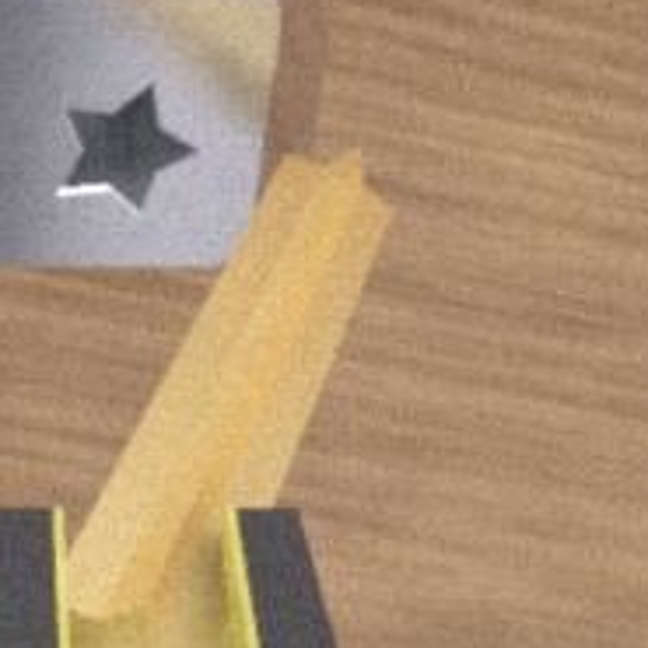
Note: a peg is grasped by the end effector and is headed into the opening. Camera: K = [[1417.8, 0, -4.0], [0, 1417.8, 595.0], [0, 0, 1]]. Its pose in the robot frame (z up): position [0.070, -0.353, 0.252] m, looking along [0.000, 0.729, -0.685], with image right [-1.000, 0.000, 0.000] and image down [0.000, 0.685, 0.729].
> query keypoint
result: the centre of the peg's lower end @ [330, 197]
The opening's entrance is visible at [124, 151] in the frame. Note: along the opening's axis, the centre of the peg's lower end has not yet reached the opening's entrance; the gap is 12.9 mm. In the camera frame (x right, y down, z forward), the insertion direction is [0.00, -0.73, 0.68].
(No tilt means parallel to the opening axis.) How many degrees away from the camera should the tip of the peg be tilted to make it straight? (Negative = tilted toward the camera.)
-8°
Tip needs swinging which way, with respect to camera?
Toward the camera.
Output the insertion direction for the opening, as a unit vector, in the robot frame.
[0.00, 0.00, -1.00]
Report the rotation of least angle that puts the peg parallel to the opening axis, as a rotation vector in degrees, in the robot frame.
[-1, -22, 0]
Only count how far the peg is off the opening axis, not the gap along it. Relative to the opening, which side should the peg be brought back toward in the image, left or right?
Left
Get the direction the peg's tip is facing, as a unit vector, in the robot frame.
[-0.38, 0.03, -0.93]
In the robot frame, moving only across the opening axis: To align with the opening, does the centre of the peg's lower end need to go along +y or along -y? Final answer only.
+y
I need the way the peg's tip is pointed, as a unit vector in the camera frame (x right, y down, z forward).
[0.38, -0.66, 0.65]
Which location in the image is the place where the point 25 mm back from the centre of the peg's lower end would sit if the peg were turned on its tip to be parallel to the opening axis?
[365, 314]
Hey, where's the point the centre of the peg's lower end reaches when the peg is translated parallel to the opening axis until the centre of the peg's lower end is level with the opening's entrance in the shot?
[314, 145]
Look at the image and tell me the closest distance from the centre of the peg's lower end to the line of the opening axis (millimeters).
25.4
